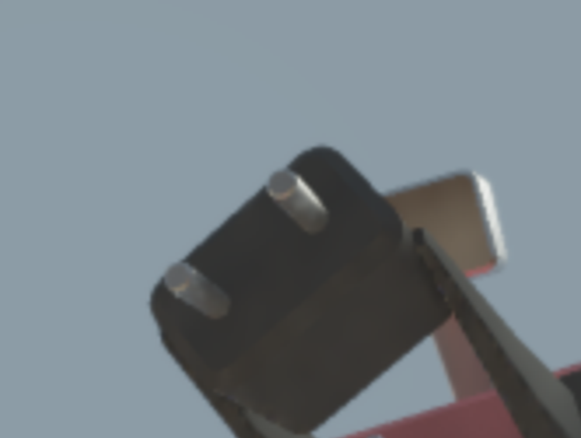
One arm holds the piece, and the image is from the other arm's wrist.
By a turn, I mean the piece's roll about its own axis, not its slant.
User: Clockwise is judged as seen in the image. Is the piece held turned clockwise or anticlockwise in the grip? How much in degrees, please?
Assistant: 22.9° anticlockwise
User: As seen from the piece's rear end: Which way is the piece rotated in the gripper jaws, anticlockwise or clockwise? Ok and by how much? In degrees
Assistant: 22.9° clockwise
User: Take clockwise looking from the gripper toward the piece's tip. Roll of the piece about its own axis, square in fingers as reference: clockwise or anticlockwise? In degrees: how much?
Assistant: 22.9° clockwise
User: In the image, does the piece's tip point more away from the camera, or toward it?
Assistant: toward
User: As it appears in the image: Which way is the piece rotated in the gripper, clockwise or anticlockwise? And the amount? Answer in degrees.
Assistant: 22.9° anticlockwise
